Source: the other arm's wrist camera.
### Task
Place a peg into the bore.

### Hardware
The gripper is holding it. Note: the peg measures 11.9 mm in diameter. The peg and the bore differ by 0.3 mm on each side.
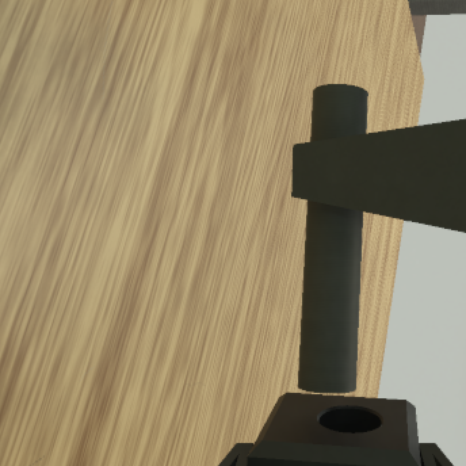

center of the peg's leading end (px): (326,387)
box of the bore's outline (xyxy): [319, 406, 381, 432]
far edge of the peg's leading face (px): (327,382)
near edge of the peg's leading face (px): (326,393)
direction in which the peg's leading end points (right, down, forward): [-0.05, 0.99, -0.11]
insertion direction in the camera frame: [-0.03, 1.00, 0.05]
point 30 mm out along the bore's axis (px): (354,270)
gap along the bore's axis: 5.8 mm
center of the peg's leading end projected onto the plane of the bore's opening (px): (326,415)
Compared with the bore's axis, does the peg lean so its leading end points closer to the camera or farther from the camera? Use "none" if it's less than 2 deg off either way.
closer
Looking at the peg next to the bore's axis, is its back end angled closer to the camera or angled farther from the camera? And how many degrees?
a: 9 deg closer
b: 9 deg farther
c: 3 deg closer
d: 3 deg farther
b
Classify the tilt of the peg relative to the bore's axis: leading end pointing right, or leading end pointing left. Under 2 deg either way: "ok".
ok
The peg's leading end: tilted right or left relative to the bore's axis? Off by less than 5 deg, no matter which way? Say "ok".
ok
